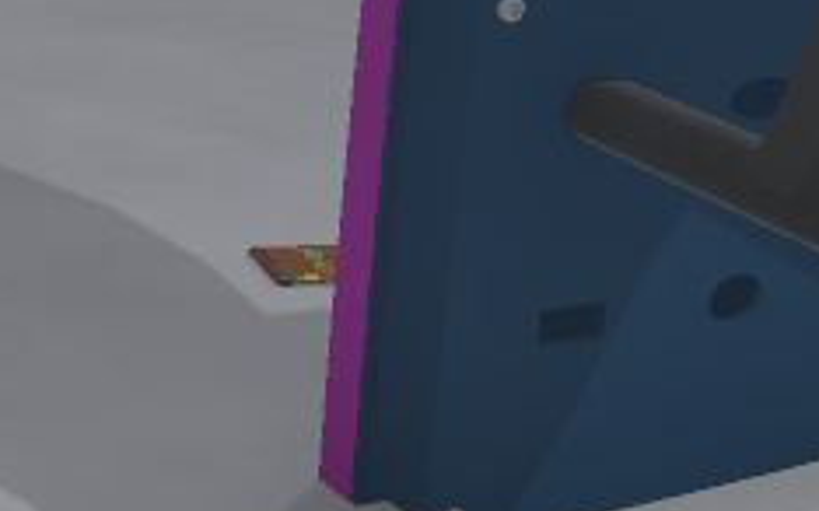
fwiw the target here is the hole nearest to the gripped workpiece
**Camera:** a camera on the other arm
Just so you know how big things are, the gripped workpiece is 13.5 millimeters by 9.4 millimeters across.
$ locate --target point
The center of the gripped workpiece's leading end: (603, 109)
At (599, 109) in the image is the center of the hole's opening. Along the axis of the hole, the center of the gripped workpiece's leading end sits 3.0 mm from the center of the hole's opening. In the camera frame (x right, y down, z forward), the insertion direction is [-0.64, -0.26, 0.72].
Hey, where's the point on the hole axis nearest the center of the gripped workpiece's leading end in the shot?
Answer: (612, 114)

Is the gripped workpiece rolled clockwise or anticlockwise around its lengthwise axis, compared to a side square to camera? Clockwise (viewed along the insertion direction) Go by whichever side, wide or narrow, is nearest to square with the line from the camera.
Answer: Anticlockwise

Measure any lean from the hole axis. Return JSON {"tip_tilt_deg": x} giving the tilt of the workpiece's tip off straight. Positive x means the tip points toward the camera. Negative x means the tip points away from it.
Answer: {"tip_tilt_deg": -2}

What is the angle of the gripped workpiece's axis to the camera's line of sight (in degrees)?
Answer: 40

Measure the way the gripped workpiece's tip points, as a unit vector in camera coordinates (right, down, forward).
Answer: [-0.61, -0.27, 0.75]

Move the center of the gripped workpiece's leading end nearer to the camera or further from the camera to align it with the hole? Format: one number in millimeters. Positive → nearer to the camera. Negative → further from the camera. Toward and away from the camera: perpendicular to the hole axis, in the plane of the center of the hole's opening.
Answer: -1.9

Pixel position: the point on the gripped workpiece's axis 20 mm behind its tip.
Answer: (685, 145)

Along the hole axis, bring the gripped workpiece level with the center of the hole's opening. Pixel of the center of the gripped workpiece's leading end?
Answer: (591, 104)

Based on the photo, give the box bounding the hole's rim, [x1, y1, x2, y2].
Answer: [563, 76, 635, 141]
